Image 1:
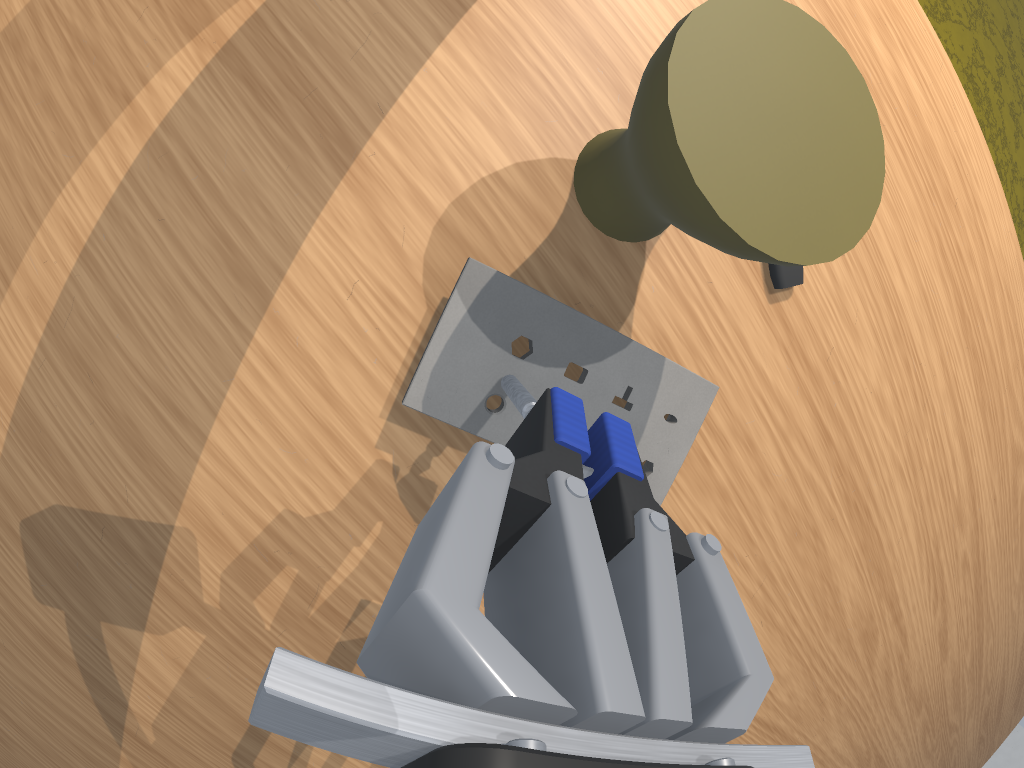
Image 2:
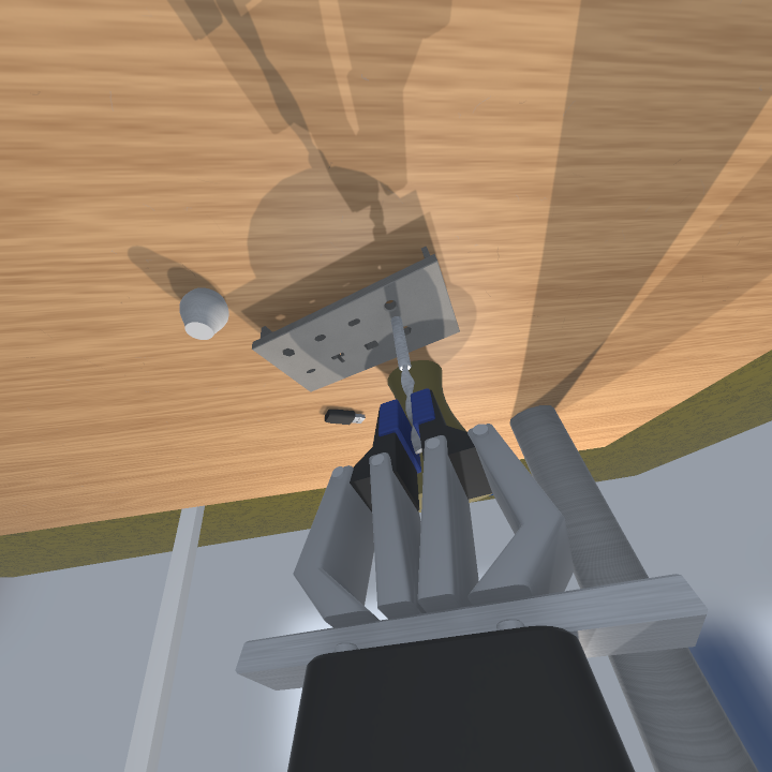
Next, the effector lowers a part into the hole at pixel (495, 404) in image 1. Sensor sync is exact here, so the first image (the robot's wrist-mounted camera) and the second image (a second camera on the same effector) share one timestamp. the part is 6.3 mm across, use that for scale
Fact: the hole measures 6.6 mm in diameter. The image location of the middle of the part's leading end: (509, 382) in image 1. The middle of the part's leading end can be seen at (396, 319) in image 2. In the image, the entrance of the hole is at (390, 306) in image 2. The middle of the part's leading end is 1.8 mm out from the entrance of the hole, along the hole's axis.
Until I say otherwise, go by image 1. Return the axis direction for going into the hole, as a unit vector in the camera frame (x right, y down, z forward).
[-0.20, -0.18, 0.96]

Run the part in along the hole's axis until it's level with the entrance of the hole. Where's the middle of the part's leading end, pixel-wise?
(508, 381)

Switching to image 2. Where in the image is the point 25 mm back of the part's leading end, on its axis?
(402, 351)

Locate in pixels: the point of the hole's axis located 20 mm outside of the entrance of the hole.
(396, 332)

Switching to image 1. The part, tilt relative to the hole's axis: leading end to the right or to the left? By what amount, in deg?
0°

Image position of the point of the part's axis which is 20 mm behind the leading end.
(521, 397)

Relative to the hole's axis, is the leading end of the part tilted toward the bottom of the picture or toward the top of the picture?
Up

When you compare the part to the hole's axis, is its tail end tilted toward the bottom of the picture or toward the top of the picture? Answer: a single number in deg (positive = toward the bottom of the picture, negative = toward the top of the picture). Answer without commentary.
4

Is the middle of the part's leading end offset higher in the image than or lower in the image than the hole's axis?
Higher

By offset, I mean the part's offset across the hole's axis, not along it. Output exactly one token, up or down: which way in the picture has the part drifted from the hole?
up

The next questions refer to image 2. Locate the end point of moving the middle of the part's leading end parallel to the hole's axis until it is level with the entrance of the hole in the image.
(395, 317)
